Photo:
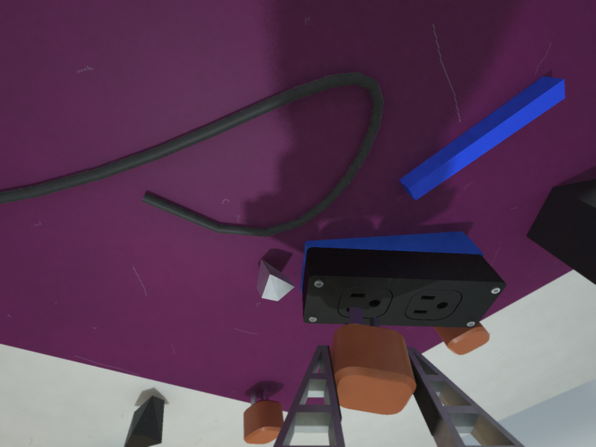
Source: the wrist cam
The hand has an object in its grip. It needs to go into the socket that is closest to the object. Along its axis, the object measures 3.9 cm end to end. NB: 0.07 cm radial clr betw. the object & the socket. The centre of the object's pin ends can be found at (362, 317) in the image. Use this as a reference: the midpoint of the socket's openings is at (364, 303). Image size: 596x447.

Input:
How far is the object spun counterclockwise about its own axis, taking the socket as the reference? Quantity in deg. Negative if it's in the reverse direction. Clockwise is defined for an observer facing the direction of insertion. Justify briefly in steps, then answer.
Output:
Across its tip, its midline runs from (347, 315) to (378, 319)
Matched to the socket, that would run from (347, 315) to (378, 319)
So it's rolled about 0°
Final answer: 0
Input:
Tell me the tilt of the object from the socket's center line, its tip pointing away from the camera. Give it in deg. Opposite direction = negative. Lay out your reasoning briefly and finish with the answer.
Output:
Tip at (362, 317)
30 mm back along its center line: (369, 374)
If it were straight, that would be at (377, 377)
The difference has a component of 3.9 px closer to the camera
At about 1.12 px/mm, that's 3.9 / 1.12 = 3.5 mm
Its back end leans asin(3.5 / 30) = 7° that way, so its tip points farther from the camera
Final answer: 7
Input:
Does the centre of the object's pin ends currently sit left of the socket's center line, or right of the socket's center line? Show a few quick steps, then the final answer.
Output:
Tip at (362, 317), socket at (364, 303)
Gap along the axis ≈ 11.9 mm
Pushed straight in, it lands at (358, 299)
Its miss has a component of 5.3 px left
Scale that way ≈ 1.79 px/mm
Offset = 5.3 / 1.79 = 3.0 mm
Final answer: Left
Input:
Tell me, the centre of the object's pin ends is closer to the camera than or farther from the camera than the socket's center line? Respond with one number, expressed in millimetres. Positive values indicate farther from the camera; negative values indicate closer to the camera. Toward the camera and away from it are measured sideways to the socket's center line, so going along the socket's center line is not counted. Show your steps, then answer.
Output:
Tip at (362, 317), socket at (364, 303)
Gap along the axis ≈ 11.9 mm
Pushed straight in, it lands at (358, 299)
Its miss has a component of 5.6 px closer to the camera
Scale that way ≈ 1.13 px/mm
Offset = 5.6 / 1.13 = 5.0 mm
Final answer: -5.0
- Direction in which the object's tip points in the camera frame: [0.12, -0.50, 0.86]
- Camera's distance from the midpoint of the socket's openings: 16.2 cm
